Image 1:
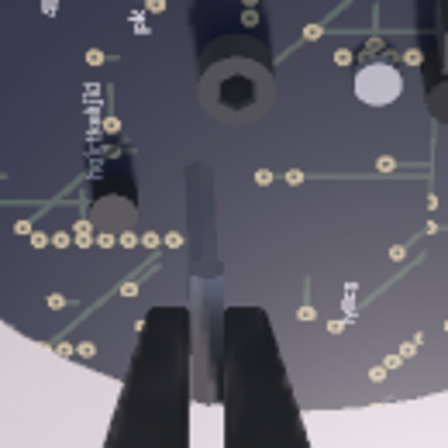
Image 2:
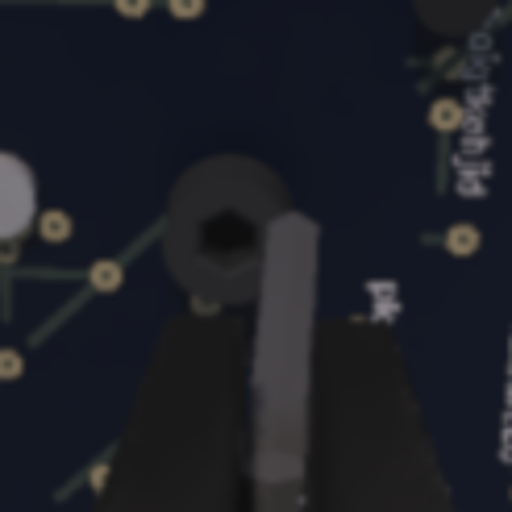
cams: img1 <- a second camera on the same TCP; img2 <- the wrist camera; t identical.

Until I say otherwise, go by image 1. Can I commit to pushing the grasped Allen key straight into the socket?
No. Move the grasped Allen key 3.9 mm to the right and 4.0 mm toward the viewer. Then guide it straight in.
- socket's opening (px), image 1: (236, 91)
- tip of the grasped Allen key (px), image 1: (198, 172)
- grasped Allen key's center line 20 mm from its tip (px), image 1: (203, 292)
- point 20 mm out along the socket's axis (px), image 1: (239, 201)
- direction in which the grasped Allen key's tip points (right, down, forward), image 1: [-0.03, -0.39, 0.92]
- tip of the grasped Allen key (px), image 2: (293, 236)
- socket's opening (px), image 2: (228, 243)
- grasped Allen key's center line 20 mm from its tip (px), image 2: (281, 382)
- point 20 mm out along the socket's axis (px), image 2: (218, 376)
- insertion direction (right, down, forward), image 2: [0.03, -0.49, 0.87]
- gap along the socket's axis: 9.0 mm
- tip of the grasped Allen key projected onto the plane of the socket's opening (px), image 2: (293, 183)
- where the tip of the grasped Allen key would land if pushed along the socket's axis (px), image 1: (199, 124)
